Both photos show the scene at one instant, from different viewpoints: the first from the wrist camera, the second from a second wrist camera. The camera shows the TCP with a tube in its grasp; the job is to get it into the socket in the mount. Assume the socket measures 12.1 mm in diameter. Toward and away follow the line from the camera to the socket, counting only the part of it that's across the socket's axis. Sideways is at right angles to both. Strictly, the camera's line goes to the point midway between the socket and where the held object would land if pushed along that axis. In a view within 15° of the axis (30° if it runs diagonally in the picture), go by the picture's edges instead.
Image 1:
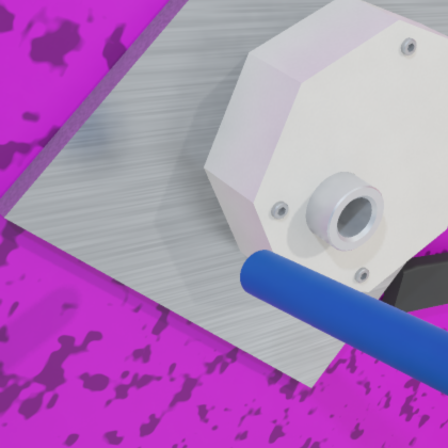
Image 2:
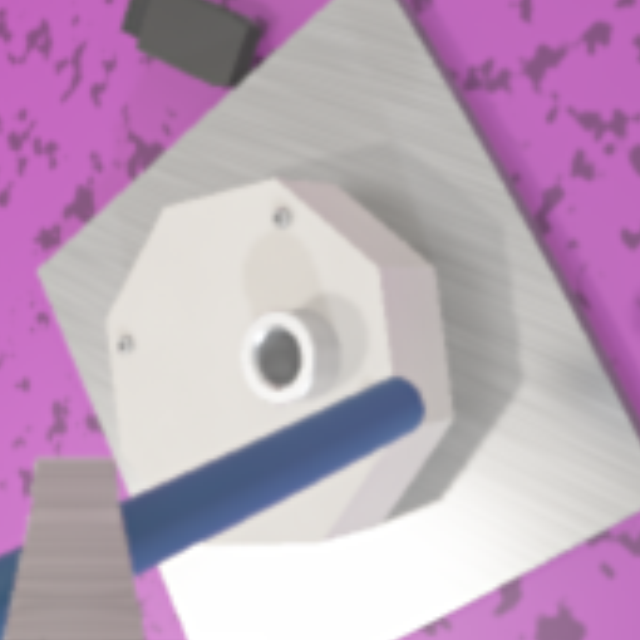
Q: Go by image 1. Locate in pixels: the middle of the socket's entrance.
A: (357, 219)

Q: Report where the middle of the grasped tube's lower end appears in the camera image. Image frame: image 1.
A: (260, 272)

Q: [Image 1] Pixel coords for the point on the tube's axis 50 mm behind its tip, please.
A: (395, 337)

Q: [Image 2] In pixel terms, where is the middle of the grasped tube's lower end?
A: (399, 405)

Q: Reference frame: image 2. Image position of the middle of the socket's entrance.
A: (276, 357)

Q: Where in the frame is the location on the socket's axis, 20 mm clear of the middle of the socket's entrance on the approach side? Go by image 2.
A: (214, 362)

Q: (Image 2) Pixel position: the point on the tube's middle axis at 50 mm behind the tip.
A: (227, 490)

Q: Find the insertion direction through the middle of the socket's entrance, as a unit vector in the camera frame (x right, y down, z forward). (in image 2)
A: [0.72, -0.02, 0.69]

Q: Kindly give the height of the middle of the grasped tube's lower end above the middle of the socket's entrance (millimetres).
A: 7 mm

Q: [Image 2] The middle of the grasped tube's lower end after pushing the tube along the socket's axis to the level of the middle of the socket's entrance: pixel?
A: (417, 402)

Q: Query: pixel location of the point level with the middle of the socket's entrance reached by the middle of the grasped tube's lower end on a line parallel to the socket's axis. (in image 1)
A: (244, 260)

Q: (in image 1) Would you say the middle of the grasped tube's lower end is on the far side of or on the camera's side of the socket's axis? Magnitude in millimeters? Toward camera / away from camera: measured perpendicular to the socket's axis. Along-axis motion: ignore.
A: Camera's side, 25 mm

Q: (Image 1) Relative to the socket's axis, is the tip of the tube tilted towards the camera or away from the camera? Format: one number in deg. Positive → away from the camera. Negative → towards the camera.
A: 9

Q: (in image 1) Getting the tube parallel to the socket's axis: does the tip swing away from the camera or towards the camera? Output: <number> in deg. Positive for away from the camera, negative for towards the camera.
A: -9

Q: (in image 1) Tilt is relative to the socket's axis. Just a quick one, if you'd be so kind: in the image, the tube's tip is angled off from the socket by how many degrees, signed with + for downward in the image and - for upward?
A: +8°

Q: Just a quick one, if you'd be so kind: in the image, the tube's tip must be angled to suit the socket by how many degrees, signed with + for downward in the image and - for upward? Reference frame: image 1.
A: -8°

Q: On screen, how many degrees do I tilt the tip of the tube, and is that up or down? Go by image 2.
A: 11°, down

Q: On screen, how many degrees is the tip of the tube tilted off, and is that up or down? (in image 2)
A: 11°, up
